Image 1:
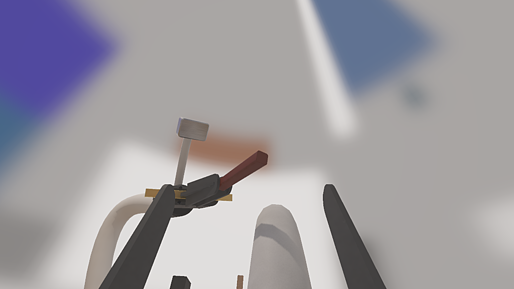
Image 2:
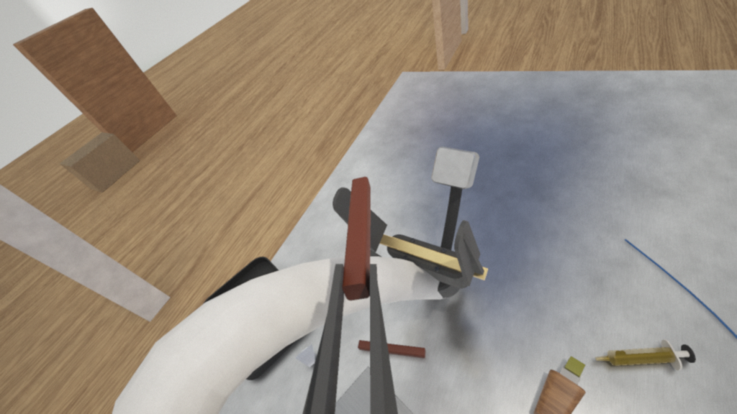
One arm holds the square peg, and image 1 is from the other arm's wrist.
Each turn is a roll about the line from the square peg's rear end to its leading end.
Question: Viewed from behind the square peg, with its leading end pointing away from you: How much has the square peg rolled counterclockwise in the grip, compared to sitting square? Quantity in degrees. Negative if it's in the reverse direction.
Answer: 14

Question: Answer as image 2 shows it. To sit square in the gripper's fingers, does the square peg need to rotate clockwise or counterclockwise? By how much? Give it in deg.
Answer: Clockwise, 14°
